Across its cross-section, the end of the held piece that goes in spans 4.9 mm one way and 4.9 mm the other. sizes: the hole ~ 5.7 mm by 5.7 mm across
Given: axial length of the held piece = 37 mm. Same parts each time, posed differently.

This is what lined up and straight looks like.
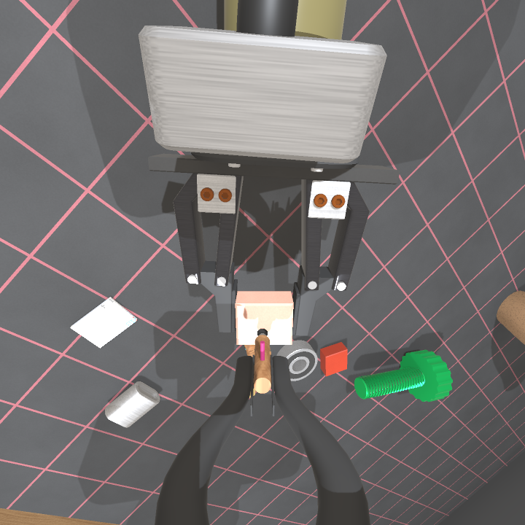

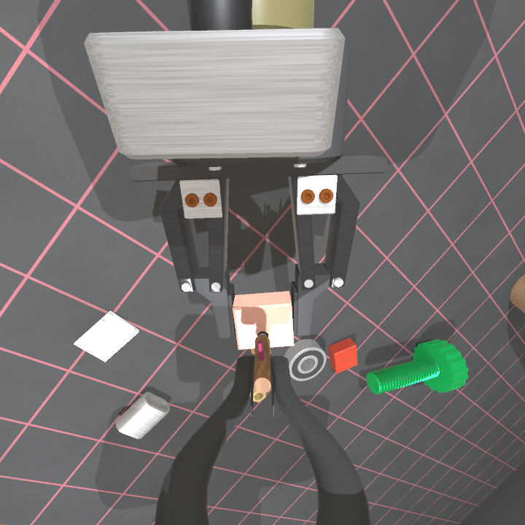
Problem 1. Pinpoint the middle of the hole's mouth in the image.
(262, 335)

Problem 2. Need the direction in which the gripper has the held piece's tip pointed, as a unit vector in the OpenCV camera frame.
[0.00, -0.34, 0.94]

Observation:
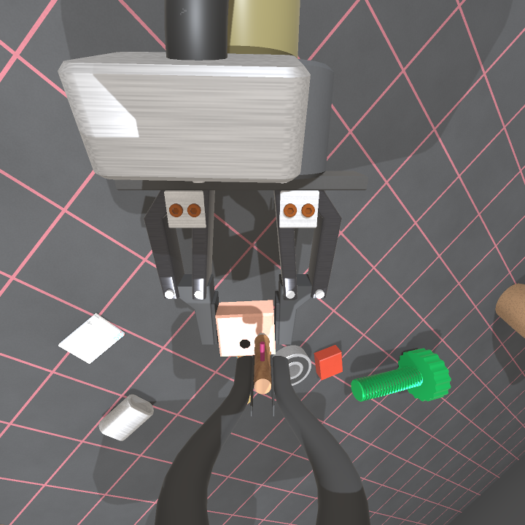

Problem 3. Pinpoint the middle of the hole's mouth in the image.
(245, 343)

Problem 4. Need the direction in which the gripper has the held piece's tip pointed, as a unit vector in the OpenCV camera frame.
[-0.01, -0.37, 0.93]

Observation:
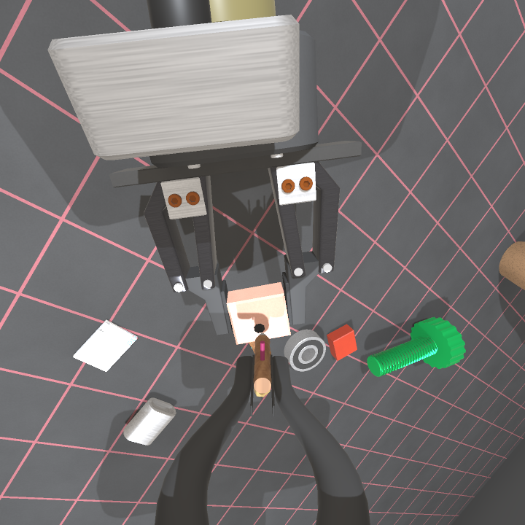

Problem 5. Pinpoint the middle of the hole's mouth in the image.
(259, 328)

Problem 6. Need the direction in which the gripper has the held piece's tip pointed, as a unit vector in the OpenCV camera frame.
[0.00, -0.34, 0.94]

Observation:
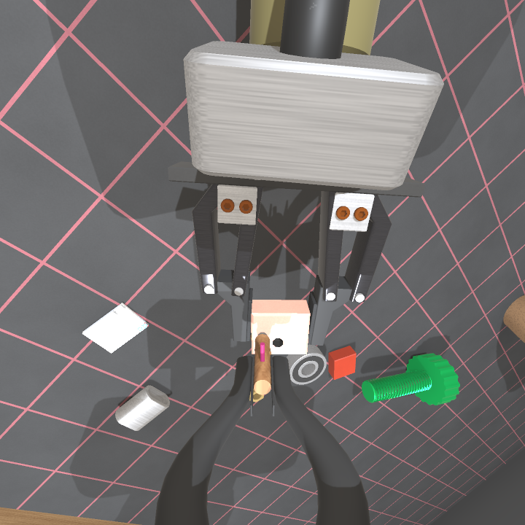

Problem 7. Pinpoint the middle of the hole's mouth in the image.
(278, 342)

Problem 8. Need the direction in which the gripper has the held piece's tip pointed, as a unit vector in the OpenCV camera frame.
[0.00, -0.39, 0.92]

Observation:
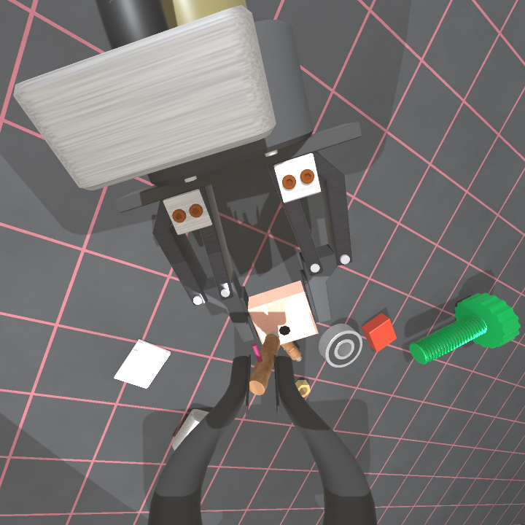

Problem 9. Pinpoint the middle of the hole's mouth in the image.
(284, 330)

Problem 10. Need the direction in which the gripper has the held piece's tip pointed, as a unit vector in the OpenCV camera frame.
[0.26, -0.42, 0.87]

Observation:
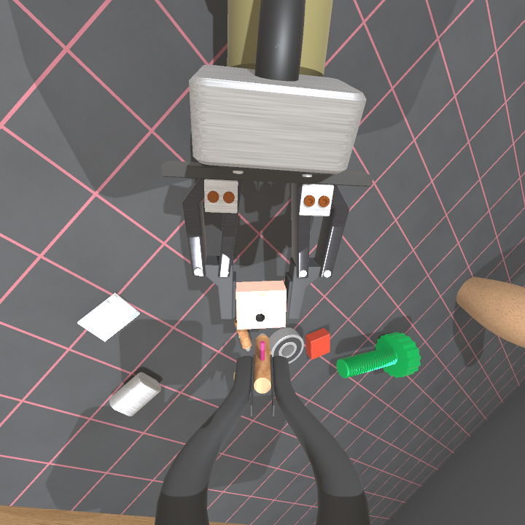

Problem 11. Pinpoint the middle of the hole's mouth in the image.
(260, 317)

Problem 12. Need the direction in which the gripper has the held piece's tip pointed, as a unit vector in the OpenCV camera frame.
[0.00, -0.34, 0.94]

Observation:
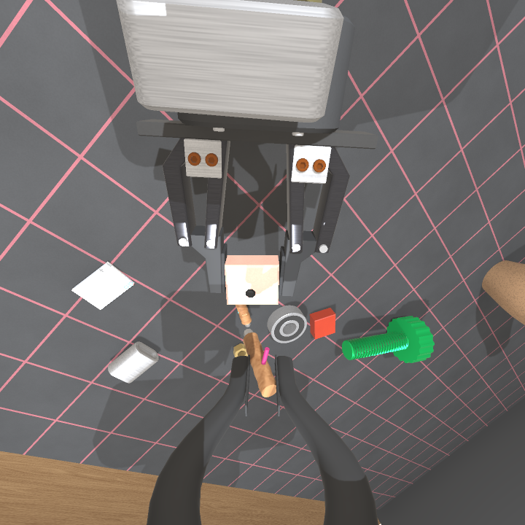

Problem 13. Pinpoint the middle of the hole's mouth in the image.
(250, 293)

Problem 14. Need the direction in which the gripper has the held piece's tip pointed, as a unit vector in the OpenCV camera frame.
[-0.31, -0.53, 0.79]
